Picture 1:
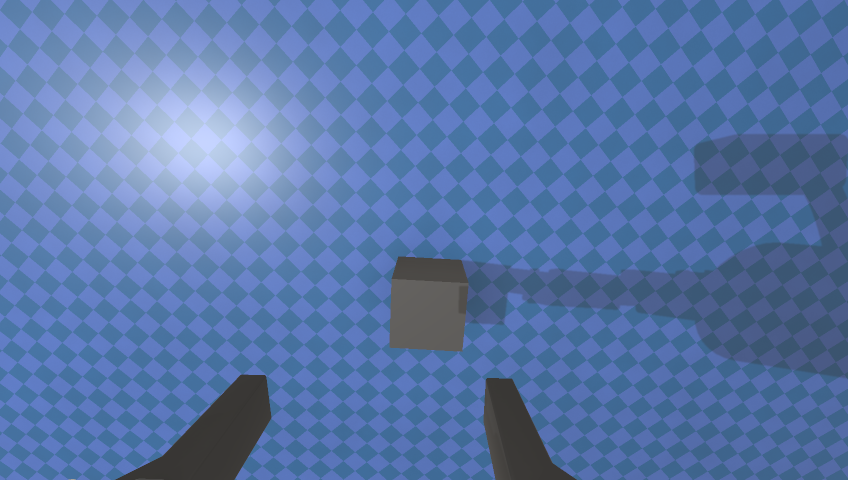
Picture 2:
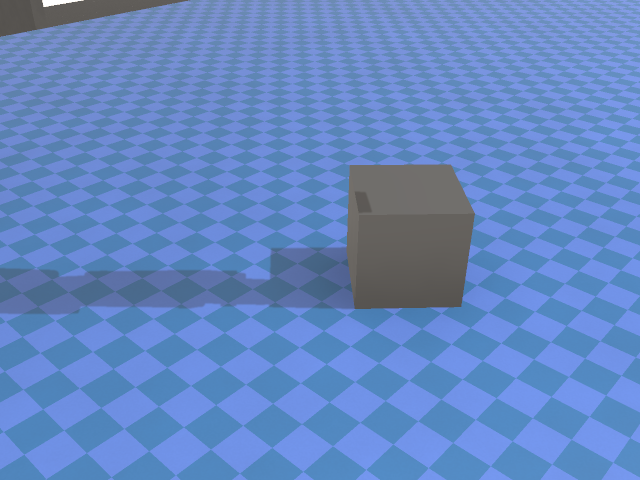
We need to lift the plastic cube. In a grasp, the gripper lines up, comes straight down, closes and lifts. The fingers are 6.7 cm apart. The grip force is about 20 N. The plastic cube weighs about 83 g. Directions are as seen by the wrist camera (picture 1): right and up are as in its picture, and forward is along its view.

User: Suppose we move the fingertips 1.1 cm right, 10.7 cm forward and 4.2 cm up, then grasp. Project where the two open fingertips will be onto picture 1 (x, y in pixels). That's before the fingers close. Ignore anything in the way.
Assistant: [365, 251] and [471, 252]

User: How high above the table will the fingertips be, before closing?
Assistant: 2.7 cm

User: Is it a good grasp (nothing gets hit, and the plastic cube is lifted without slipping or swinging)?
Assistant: No

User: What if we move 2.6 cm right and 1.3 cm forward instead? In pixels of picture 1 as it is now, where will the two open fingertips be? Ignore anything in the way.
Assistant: [359, 380] and [551, 383]

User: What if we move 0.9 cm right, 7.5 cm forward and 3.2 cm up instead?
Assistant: [351, 272] and [476, 273]
